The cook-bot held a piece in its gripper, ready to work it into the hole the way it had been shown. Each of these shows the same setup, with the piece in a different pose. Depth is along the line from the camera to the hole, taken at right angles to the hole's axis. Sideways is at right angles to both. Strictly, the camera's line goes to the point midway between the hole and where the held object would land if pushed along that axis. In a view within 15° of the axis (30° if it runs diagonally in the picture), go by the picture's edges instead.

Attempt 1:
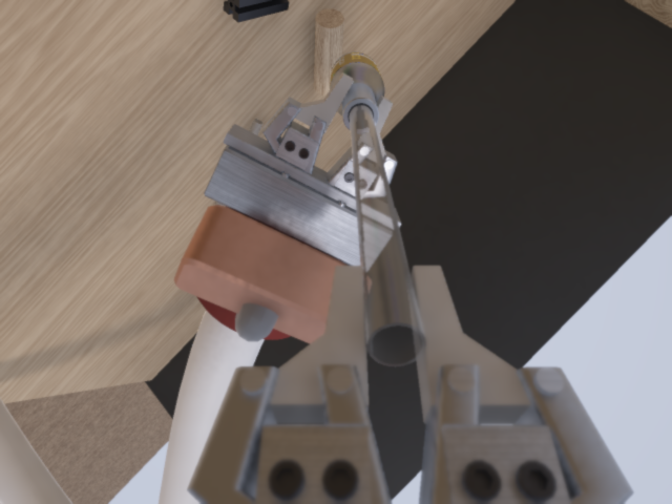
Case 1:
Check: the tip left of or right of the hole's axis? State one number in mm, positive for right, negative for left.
0.0

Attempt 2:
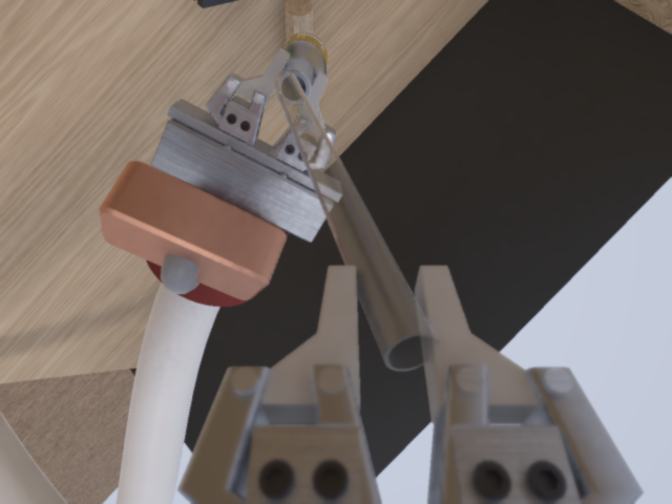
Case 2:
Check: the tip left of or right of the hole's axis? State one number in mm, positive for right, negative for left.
-1.2

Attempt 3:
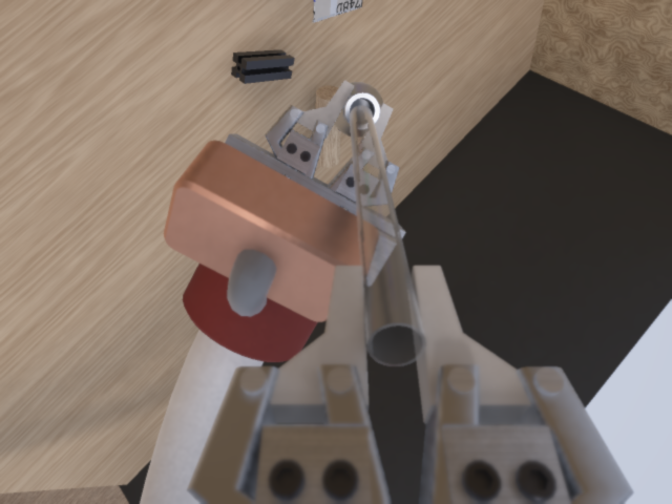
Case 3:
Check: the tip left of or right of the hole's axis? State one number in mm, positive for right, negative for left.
-0.9

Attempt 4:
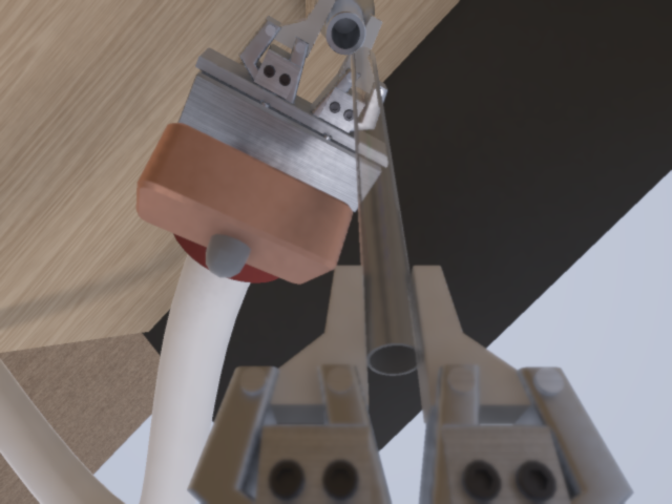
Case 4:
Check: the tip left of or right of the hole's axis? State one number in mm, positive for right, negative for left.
7.7

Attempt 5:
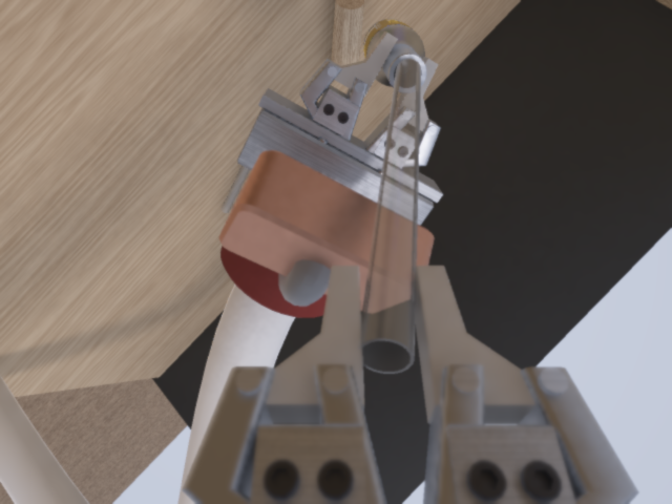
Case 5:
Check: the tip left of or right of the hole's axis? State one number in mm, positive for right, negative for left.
0.0

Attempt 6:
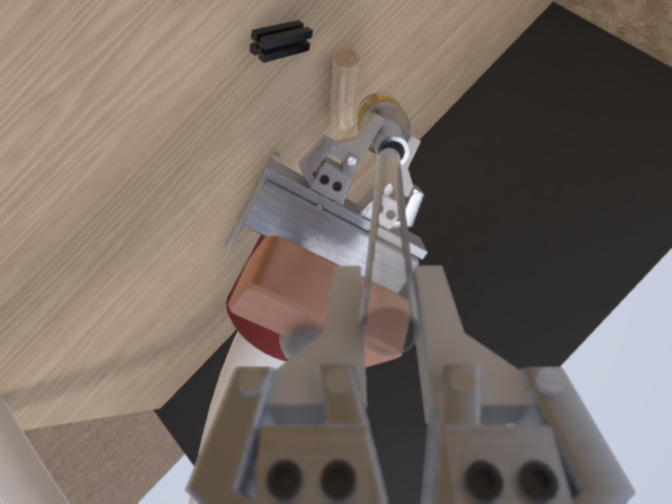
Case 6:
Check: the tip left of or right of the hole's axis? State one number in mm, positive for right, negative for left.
-2.9

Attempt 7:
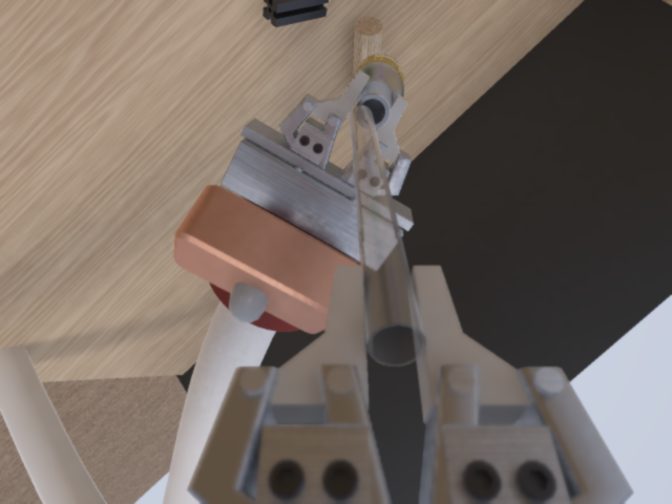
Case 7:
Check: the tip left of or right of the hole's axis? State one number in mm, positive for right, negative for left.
-5.0
